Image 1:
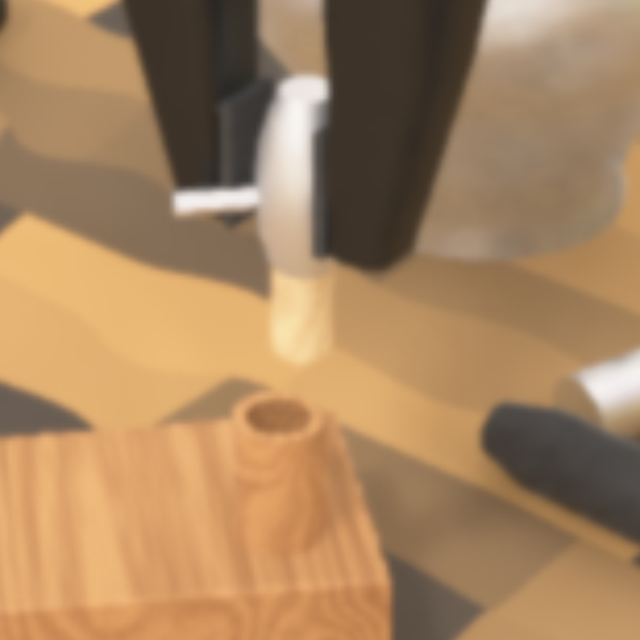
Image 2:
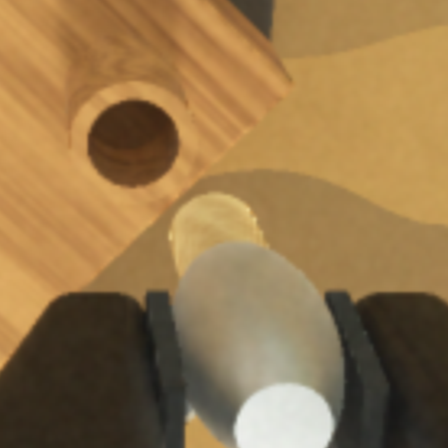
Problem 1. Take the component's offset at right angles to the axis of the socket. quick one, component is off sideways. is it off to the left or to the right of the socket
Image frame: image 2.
to the right
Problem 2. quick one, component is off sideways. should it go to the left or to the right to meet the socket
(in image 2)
to the left
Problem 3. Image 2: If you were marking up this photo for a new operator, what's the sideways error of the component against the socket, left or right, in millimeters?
Right, 4.1 mm
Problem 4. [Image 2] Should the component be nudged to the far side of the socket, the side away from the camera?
No
